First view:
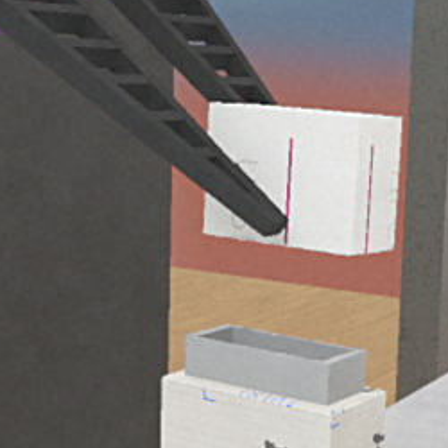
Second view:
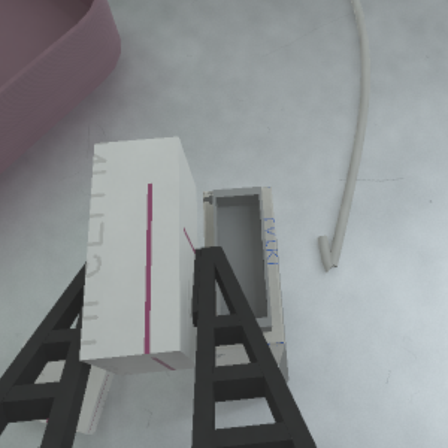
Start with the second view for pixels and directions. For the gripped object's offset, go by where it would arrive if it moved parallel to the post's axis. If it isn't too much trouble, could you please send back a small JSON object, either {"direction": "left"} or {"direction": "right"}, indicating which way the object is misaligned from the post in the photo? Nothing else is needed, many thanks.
{"direction": "left"}
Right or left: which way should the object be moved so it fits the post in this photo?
right
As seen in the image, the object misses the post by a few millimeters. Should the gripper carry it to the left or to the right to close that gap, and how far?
To the right, 18 mm
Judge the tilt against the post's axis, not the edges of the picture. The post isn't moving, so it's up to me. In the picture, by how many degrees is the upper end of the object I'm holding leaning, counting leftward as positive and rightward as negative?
2°
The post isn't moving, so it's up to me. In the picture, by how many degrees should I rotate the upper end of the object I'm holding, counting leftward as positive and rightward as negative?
-2°
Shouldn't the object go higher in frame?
Yes
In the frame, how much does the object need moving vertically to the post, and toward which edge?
10 mm, toward the top edge
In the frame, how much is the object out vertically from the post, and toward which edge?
10 mm, toward the bottom edge
